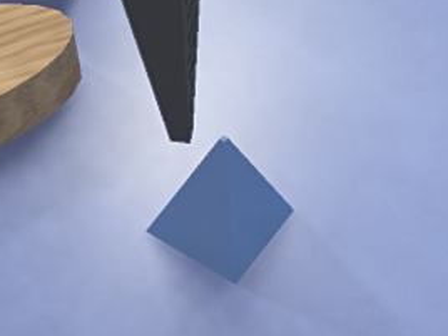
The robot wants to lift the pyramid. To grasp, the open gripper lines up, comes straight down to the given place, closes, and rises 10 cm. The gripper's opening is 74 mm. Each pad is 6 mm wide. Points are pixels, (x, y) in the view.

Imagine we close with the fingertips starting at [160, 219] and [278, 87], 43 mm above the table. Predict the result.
It's held firmly, and lifts cleanly.
